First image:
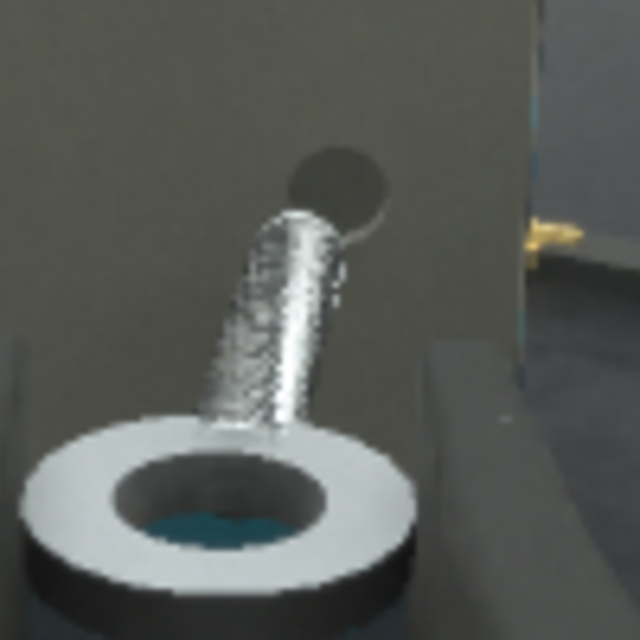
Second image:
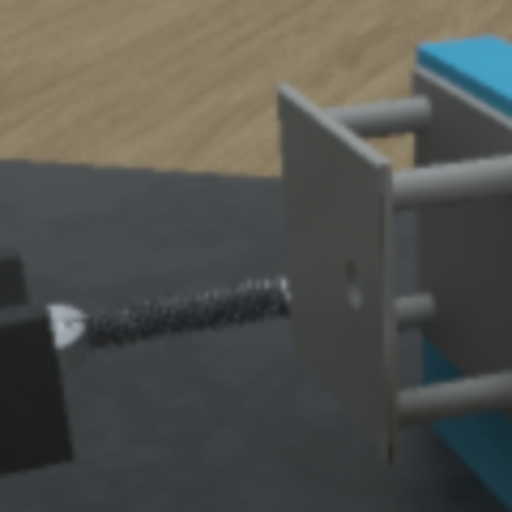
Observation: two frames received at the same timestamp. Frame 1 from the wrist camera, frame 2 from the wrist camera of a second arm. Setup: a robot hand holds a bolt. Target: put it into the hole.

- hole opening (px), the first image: (338,195)
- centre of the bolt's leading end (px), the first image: (298,254)
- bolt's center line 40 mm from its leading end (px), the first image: (212,553)
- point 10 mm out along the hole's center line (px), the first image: (342,242)
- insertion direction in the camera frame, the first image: [-0.01, -0.35, 0.94]
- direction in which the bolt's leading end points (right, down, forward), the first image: [0.11, -0.41, 0.90]
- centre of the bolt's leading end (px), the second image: (285,296)
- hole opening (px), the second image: (353,284)
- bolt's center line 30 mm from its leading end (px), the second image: (70,336)
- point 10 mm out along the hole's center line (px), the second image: (284,295)
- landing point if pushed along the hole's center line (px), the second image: (347,286)
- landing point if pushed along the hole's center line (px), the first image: (295,211)
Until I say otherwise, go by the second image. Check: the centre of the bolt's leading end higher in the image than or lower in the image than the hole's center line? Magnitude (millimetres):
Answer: lower, 0.2 mm
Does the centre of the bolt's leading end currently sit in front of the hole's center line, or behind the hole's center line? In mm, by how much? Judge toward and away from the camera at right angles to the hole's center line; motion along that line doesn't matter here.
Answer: behind, 2.9 mm
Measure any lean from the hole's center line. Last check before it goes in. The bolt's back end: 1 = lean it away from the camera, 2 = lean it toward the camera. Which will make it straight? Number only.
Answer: 2
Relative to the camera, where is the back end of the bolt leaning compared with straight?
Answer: Away from the camera
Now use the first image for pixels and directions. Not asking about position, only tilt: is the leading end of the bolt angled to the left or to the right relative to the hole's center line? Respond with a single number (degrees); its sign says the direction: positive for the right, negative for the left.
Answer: +7
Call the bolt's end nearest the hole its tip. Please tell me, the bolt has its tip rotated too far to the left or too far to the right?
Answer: Too far to the right.
